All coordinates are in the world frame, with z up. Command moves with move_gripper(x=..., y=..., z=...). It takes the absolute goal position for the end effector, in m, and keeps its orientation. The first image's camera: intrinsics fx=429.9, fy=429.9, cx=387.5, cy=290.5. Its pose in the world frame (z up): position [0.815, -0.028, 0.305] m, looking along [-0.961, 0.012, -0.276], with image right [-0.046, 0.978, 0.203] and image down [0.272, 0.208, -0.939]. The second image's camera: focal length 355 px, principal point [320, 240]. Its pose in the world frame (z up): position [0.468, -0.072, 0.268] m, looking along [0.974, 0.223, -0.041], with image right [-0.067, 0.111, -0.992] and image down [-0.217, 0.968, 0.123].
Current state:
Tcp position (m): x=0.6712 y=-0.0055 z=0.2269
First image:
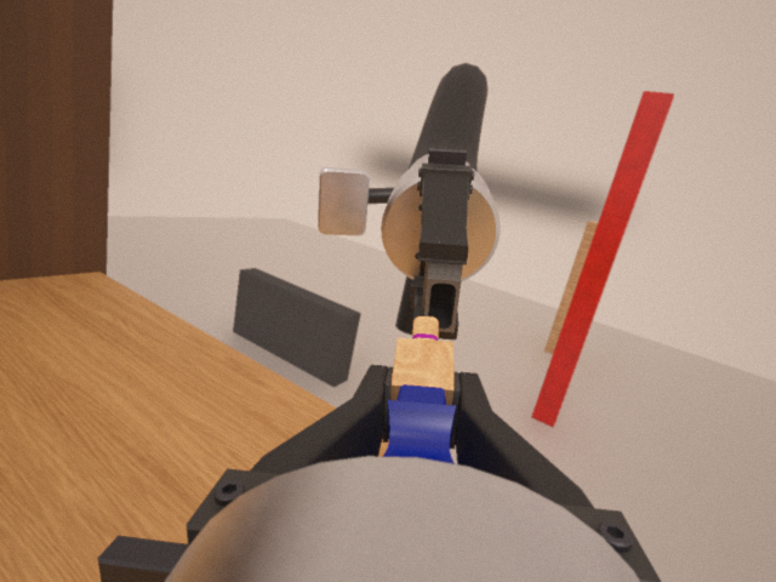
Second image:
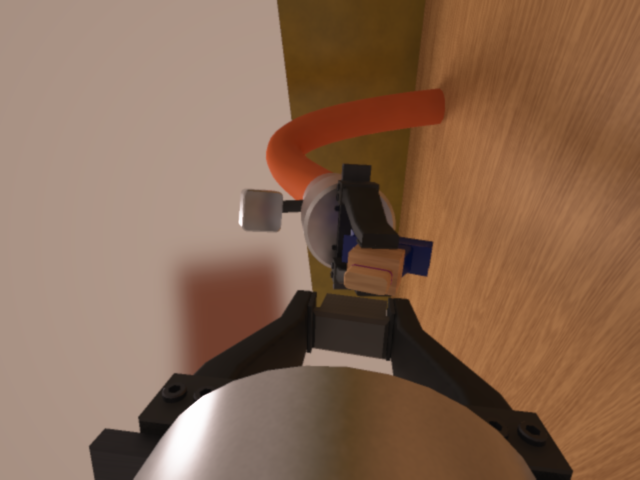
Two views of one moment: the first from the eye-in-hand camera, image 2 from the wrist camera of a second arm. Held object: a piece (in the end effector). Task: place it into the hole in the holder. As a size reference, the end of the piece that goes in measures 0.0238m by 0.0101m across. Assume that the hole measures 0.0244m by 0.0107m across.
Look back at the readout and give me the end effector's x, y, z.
x=0.6712 y=-0.0055 z=0.2269

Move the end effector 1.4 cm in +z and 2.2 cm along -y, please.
move_gripper(x=0.6712, y=-0.0275, z=0.2409)

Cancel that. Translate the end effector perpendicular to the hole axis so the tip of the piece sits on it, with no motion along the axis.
move_gripper(x=0.6721, y=0.0006, z=0.2298)
